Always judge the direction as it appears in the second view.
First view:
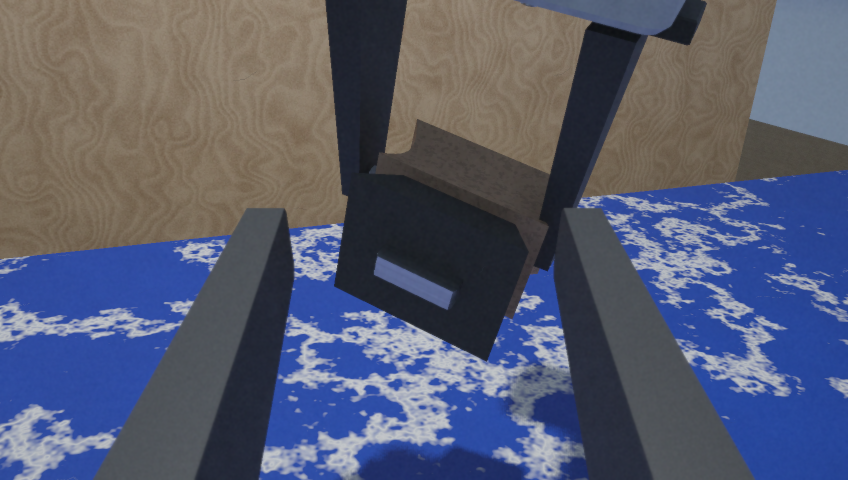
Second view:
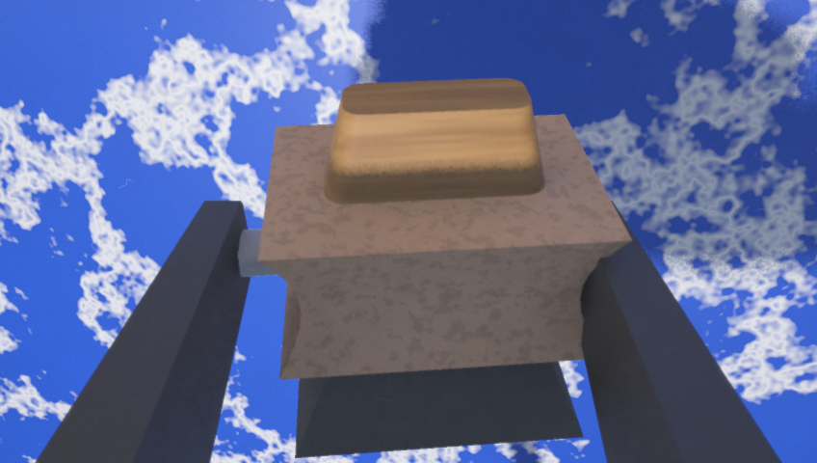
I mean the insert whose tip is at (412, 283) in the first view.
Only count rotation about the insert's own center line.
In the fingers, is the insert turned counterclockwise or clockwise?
counterclockwise
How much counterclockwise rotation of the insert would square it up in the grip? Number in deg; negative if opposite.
-5
